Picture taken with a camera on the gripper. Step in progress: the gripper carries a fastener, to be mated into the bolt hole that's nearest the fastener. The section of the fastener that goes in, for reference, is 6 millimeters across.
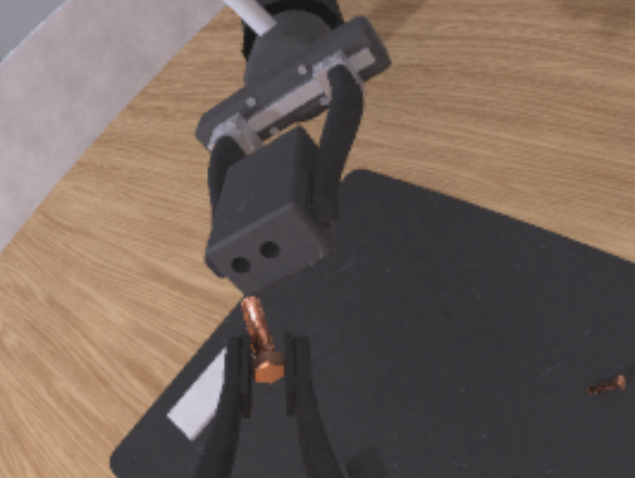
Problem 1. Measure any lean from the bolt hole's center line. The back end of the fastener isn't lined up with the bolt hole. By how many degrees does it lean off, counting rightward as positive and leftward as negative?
+18°
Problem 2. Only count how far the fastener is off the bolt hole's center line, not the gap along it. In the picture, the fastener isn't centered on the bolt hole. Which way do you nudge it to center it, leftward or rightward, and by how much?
Rightward, 4 mm
